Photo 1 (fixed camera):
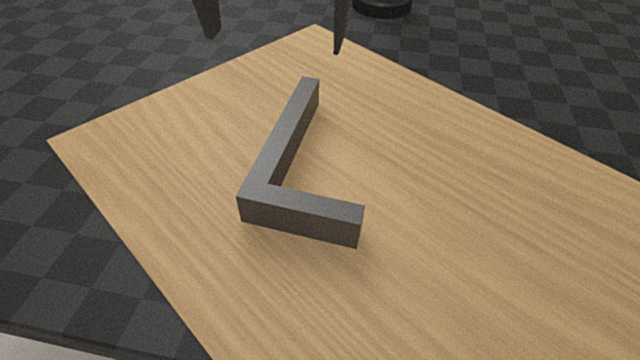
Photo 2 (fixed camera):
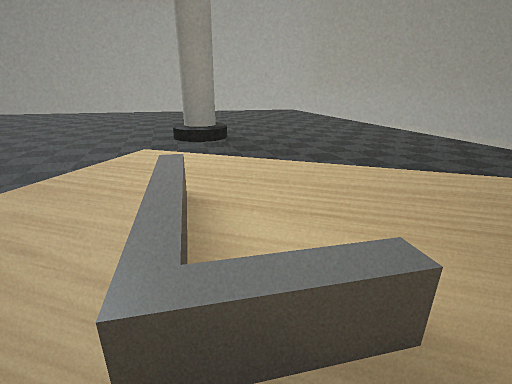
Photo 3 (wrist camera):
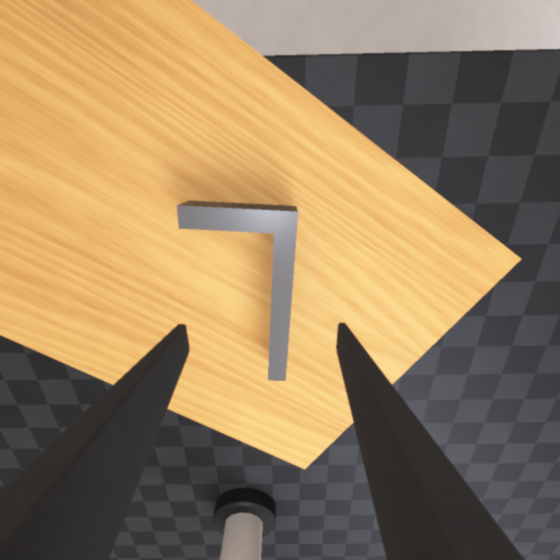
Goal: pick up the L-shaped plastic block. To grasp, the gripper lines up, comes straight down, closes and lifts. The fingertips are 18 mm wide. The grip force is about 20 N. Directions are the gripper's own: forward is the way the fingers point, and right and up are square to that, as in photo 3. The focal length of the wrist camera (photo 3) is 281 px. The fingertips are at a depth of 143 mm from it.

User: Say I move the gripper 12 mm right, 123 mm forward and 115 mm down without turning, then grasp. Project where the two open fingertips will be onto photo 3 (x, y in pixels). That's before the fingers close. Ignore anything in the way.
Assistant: [248, 362] and [319, 361]

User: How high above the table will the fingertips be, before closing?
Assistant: 8 mm

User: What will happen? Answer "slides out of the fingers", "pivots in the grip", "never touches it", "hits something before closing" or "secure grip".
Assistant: secure grip

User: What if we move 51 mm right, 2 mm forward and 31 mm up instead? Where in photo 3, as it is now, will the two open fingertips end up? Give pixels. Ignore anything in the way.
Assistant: [287, 279] and [447, 277]

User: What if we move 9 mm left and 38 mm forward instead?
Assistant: [192, 303] and [312, 302]

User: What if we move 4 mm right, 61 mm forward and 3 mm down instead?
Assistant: [220, 292] and [327, 291]

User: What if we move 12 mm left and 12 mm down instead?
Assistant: [168, 356] and [312, 355]

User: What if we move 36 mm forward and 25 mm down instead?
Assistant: [209, 338] and [324, 337]

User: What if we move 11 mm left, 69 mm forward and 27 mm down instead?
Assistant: [206, 316] and [304, 315]

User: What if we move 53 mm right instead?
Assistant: [290, 336] and [440, 335]
